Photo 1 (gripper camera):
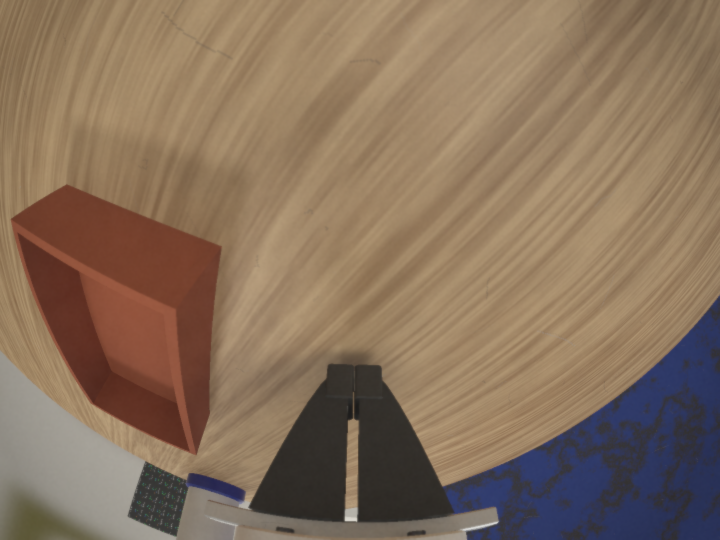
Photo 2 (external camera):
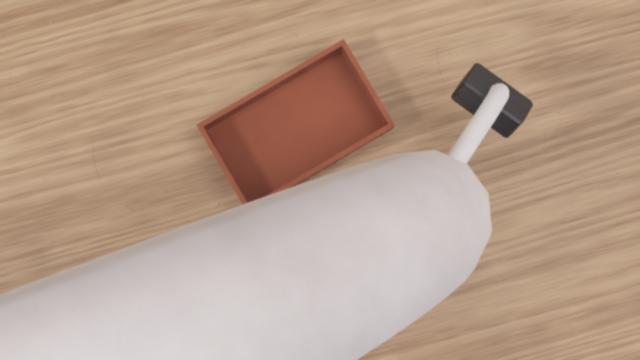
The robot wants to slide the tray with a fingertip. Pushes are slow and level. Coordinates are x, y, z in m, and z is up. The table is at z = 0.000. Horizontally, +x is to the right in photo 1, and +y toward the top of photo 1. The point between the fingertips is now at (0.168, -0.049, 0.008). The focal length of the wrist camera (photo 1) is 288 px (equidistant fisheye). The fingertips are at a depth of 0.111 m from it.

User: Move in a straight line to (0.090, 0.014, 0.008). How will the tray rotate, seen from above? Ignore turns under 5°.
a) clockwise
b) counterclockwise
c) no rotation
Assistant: b
